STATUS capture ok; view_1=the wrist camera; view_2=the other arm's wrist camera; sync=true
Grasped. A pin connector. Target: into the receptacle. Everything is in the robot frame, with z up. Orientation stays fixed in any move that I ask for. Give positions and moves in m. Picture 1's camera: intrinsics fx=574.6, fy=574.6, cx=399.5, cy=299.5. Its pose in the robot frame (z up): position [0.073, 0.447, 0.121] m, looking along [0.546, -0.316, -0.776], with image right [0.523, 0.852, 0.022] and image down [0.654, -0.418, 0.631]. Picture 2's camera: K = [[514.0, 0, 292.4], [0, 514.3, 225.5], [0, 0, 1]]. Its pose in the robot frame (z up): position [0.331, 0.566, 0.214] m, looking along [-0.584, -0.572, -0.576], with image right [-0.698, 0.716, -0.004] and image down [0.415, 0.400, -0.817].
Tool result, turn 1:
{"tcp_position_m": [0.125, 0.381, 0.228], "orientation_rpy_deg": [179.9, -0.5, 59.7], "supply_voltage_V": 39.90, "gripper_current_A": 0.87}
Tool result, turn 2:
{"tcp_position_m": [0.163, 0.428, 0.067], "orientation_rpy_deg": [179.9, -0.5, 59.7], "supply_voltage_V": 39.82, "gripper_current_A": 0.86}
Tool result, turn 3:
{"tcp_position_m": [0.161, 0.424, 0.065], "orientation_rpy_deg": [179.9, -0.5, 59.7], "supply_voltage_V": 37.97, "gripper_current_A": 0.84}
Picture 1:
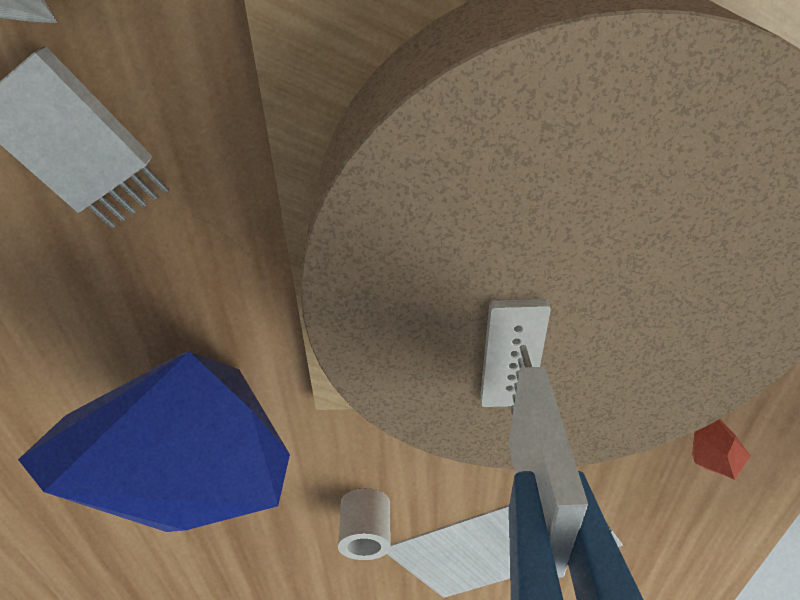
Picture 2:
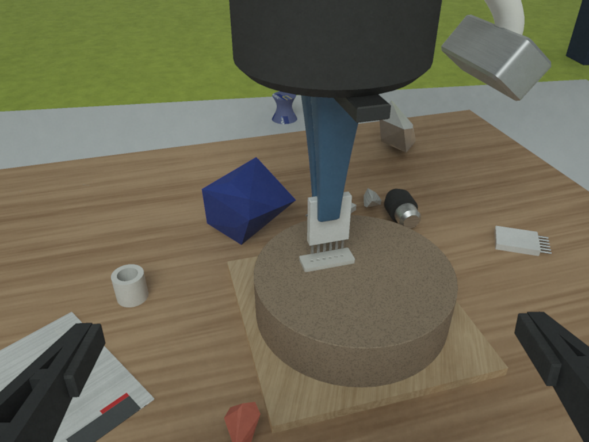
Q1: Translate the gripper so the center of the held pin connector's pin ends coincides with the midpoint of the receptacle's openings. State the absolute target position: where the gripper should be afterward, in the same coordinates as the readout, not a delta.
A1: [0.161, 0.424, 0.060]

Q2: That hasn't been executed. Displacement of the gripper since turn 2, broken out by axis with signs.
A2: [-0.002, -0.004, -0.002]

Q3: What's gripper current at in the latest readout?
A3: 0.84 A
